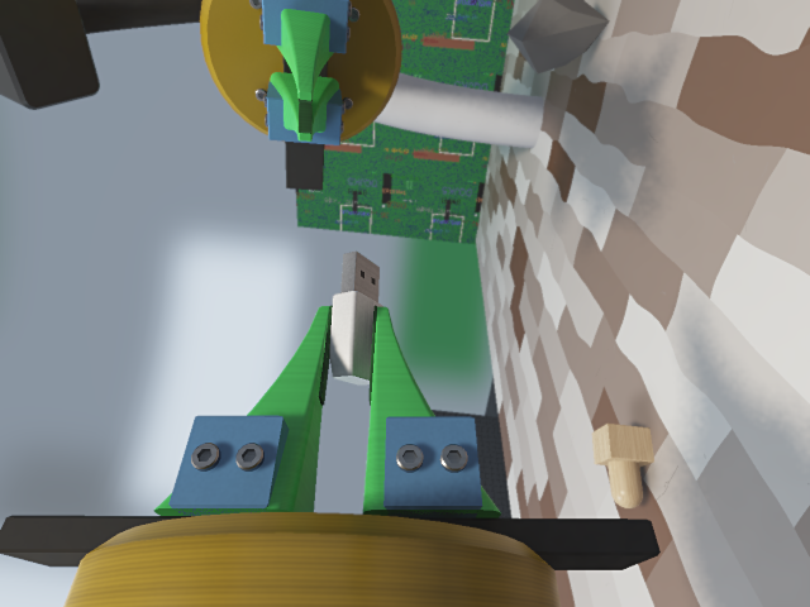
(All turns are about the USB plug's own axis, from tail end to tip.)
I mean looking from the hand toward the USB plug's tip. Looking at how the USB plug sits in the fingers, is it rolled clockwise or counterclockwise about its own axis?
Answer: Counterclockwise
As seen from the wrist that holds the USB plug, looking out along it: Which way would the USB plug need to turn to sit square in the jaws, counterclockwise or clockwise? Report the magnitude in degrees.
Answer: Clockwise, 29°
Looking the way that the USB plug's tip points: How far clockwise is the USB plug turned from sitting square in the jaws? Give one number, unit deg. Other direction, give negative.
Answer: -29
